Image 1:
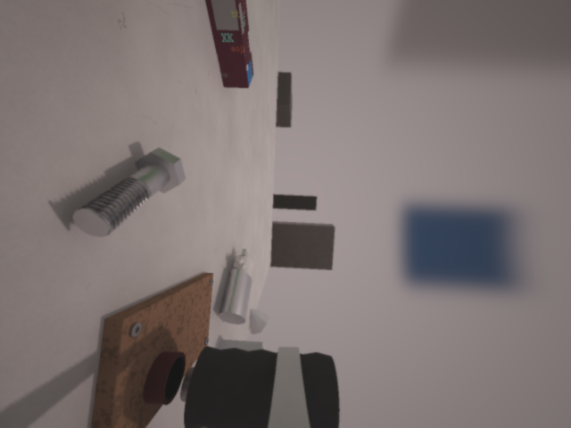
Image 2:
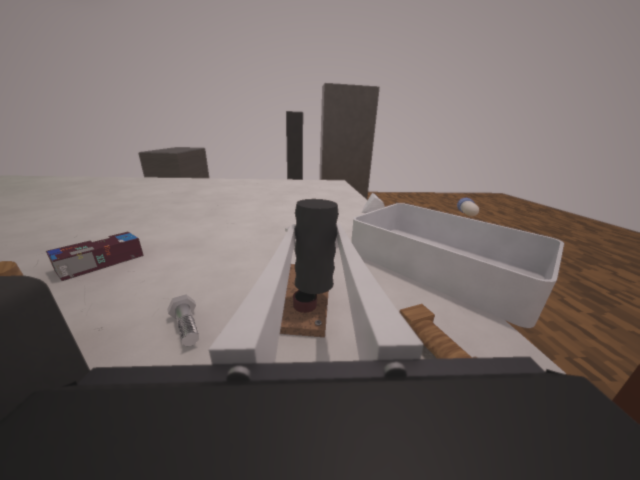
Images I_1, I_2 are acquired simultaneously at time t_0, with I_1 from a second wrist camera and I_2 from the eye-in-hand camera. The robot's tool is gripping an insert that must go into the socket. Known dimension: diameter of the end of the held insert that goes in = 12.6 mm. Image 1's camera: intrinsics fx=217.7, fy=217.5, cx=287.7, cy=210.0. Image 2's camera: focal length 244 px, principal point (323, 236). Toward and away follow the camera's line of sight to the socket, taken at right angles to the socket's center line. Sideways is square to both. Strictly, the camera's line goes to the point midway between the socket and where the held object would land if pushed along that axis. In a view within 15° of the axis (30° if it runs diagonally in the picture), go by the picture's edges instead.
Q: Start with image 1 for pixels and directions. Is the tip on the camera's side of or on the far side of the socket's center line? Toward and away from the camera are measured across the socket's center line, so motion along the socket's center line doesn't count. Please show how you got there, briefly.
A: Image 1: tip at (186, 383), socket at (175, 377)
Image 2: tip at (313, 289), socket at (305, 296)
Let g be the gap along the axis, d the offset away from image 1's camera, and s the offset downward in image 1
s ≈ 2.0 mm
In image 1 it looks 5.6 mm out along the axis: 0.93 g + 0.37 d = 5.6
In image 2 it looks 6.7 mm across the axis (right is positive): 0.65 d + 0.76 s = 6.7
Solving: g = 2.9 mm, d = 8.0 mm
Answer: far side
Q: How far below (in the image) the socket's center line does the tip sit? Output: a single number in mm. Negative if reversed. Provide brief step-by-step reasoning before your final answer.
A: Tip at (186, 383), socket at (175, 377)
Gap along the axis ≈ 2.9 mm
Pushed straight in, it lands at (180, 383)
Its miss has a component of 5.8 px down in the image
Scale that way ≈ 2.93 px/mm
Offset = 5.8 / 2.93 = 2.0 mm
Answer: 2.0
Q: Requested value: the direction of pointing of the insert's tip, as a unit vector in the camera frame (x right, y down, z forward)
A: [-1.00, -0.06, 0.00]
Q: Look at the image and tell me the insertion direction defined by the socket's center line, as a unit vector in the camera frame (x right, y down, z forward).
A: [-1.00, -0.05, 0.02]
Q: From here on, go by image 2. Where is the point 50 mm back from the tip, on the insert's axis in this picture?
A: (316, 227)
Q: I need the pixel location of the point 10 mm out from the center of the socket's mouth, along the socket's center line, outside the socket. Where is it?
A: (305, 284)
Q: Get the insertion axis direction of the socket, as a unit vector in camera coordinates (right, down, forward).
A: [-0.04, 0.92, 0.39]
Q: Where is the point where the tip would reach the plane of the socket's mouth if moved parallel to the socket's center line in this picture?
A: (313, 292)
